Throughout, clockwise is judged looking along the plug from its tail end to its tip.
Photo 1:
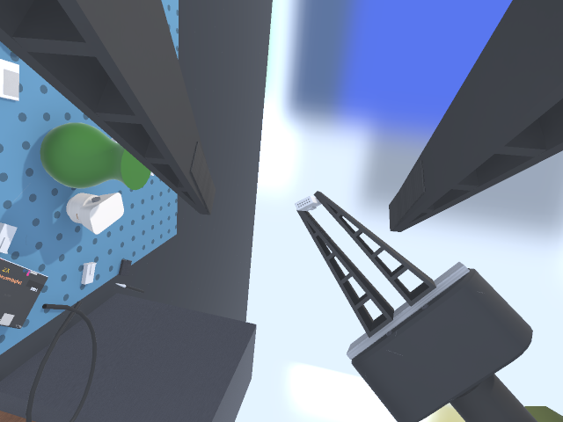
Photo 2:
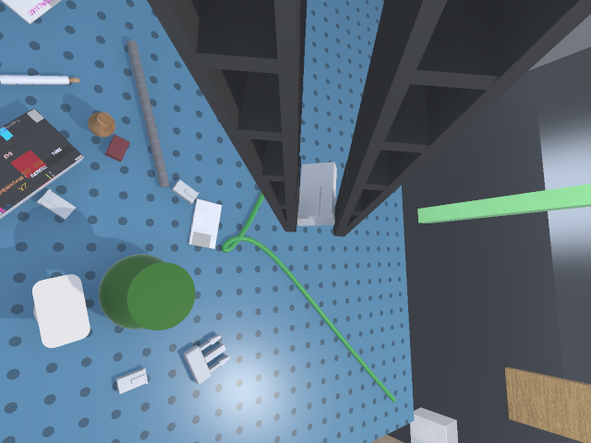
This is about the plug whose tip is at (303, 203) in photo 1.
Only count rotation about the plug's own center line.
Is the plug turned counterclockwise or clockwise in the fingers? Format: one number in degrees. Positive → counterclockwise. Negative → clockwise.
+16
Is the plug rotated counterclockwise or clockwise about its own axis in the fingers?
Counterclockwise
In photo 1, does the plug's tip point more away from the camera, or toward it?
Toward
